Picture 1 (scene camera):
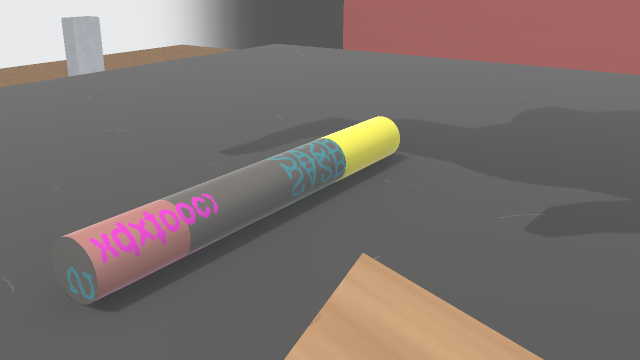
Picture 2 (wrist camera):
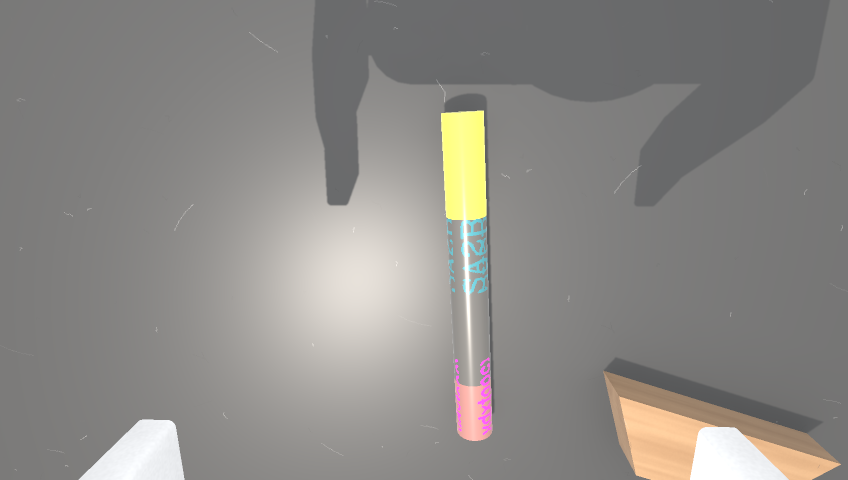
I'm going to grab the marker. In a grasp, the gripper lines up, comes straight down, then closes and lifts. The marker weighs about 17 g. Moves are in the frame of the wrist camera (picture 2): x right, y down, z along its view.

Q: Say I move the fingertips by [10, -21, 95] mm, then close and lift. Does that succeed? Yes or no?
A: No

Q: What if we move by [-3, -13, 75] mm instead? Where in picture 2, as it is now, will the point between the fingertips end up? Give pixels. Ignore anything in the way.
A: [420, 337]

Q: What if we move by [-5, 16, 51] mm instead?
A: [416, 444]

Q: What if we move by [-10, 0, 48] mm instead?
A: [397, 396]

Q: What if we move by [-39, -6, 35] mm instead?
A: [292, 391]

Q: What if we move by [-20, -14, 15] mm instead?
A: [351, 381]

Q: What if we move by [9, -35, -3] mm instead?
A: [476, 304]

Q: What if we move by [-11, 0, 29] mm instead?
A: [392, 418]
